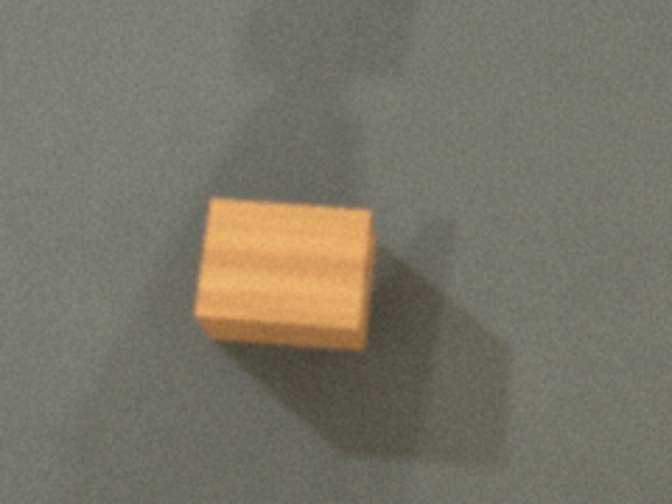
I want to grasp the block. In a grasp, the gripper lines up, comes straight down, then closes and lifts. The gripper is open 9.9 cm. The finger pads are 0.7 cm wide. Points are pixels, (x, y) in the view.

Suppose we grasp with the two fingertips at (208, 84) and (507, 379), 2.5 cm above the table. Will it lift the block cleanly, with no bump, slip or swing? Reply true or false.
false
